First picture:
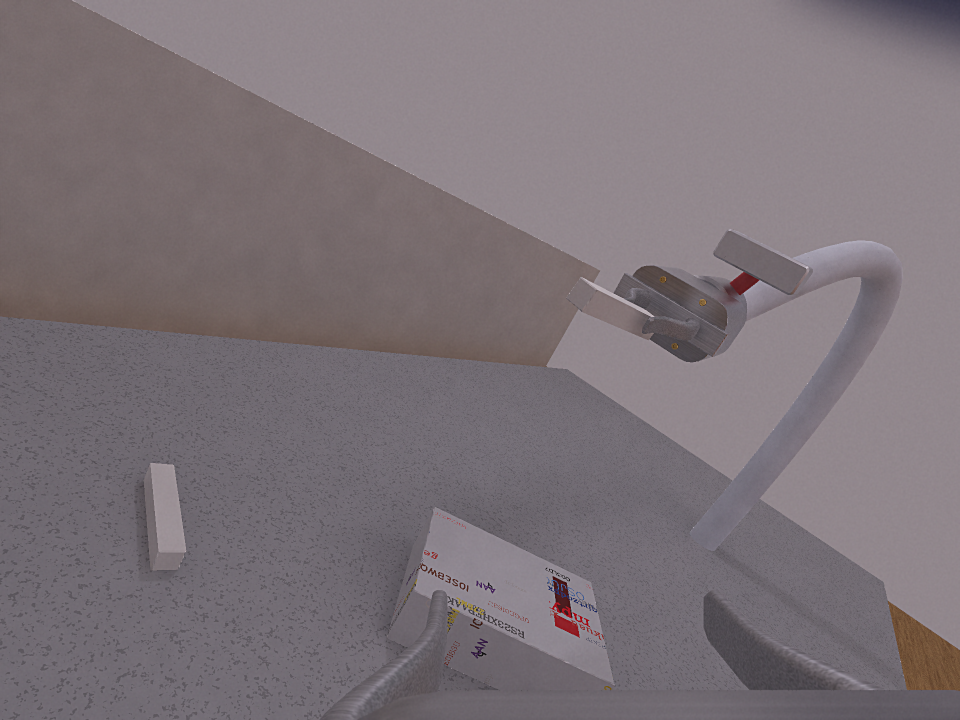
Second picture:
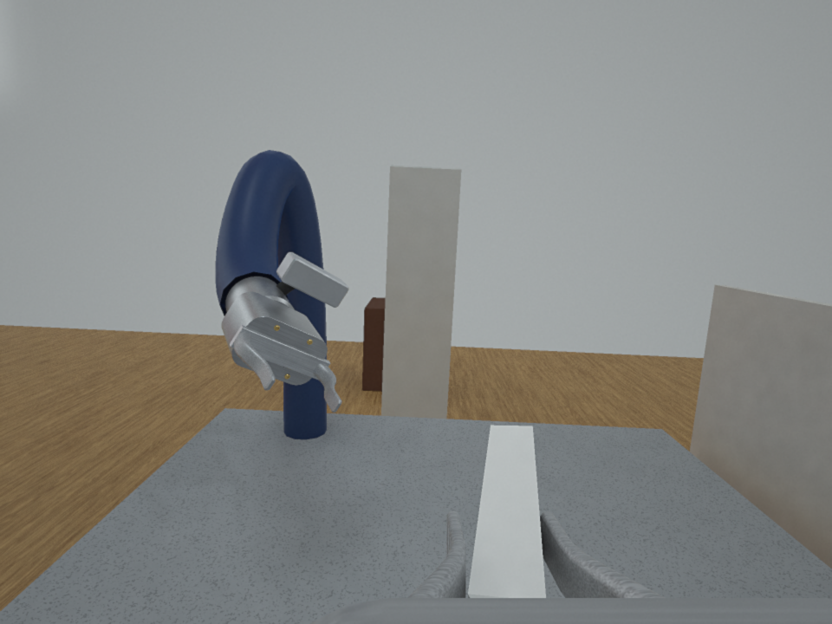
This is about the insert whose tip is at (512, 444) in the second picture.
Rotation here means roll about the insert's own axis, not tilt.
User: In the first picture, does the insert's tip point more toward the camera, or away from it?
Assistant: toward

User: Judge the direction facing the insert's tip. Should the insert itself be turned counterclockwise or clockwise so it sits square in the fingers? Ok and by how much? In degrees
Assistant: counterclockwise, 4°

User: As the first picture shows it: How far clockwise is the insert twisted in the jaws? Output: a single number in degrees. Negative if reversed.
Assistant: 4

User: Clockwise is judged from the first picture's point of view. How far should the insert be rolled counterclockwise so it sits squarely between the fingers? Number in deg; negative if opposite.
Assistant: 4

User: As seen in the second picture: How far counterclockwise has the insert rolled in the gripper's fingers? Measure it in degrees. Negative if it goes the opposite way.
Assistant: 4
